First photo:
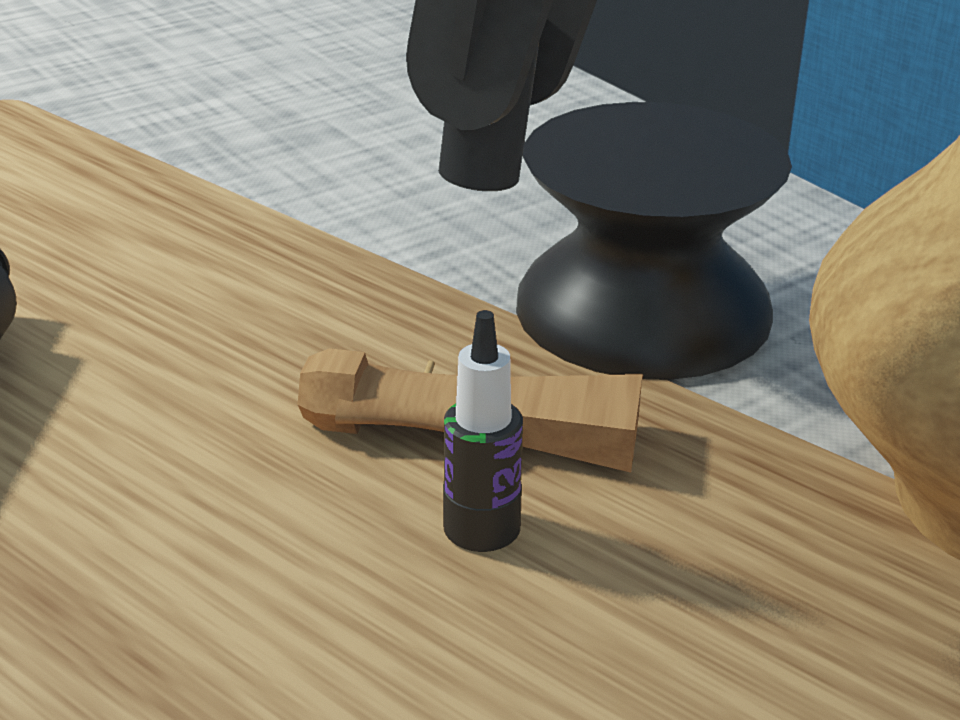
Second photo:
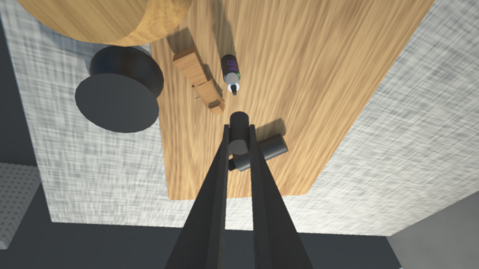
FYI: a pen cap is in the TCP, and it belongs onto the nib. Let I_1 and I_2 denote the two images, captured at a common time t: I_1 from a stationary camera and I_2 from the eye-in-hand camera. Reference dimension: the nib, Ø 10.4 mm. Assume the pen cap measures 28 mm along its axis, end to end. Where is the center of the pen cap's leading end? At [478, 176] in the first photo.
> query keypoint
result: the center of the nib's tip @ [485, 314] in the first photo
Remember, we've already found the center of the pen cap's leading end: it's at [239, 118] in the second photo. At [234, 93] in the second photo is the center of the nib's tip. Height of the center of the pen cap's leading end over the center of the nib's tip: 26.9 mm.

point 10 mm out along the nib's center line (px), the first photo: [485, 265]
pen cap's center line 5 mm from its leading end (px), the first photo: [482, 148]
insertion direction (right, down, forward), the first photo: [-0.01, 0.84, 0.54]
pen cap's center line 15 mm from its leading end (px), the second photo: [239, 132]
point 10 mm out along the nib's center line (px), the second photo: [236, 101]
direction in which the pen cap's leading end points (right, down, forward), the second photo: [0.00, -0.69, 0.72]
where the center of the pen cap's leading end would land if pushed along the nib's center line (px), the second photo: [235, 95]
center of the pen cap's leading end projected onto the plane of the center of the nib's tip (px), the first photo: [477, 312]
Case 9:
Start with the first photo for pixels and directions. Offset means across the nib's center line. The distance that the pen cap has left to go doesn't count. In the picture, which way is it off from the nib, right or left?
left
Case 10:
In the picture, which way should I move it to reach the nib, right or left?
right
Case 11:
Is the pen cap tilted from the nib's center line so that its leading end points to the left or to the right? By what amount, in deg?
6 degrees left
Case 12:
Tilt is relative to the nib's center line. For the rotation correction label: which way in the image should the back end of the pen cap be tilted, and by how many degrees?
Left, 6°
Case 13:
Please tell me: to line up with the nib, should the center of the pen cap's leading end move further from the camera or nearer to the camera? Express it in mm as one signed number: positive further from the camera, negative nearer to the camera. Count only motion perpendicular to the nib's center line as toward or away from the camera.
-1
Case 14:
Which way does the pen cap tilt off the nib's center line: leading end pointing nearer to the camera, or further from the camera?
nearer
